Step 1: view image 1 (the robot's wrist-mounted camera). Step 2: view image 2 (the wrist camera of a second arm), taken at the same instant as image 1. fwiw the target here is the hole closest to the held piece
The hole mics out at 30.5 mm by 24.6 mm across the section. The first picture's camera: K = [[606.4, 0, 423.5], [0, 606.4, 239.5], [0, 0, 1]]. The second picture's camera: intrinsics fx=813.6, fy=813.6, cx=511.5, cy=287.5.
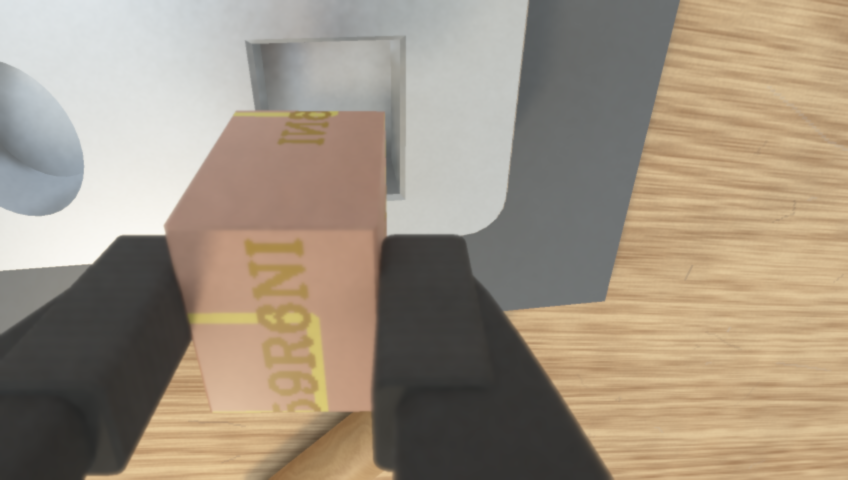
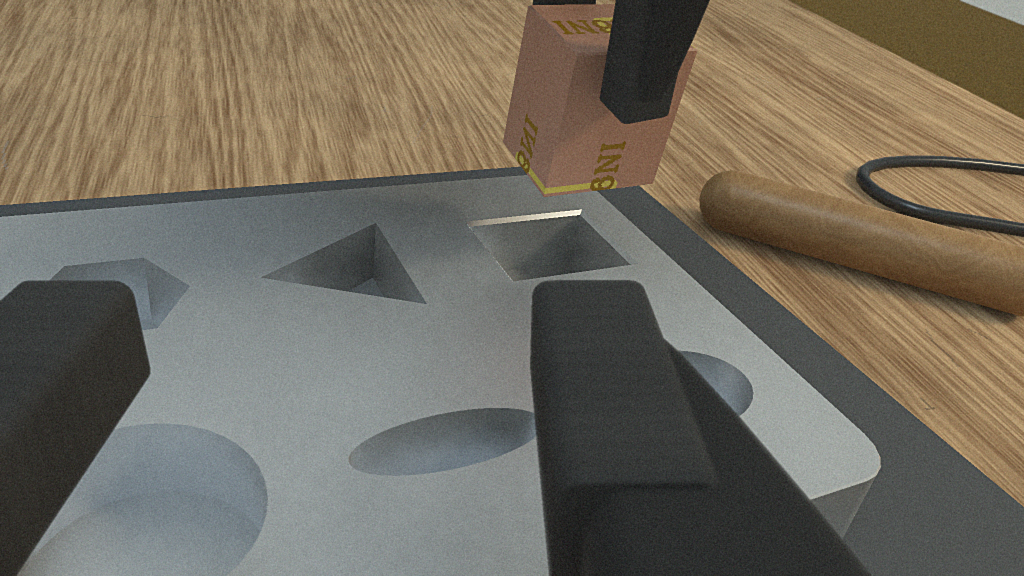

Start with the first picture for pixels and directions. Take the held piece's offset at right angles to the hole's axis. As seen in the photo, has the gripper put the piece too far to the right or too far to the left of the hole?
It has put it too far to the left.
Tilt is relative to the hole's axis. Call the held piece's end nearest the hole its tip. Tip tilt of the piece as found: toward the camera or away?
As found, the tip is tilted 2° away from the camera.
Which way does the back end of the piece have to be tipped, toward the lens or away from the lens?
Away from the lens
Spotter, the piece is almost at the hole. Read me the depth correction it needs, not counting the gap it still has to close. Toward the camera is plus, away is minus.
+1.0 mm
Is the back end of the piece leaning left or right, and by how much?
Left, 8°
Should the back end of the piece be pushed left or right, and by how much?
Right, 8°
